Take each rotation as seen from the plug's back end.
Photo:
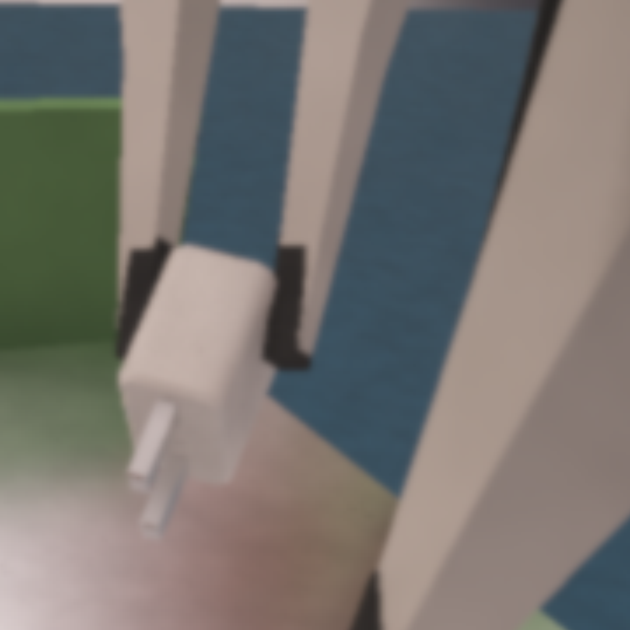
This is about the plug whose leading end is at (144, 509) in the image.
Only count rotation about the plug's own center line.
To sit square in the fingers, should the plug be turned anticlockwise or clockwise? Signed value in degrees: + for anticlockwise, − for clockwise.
-16
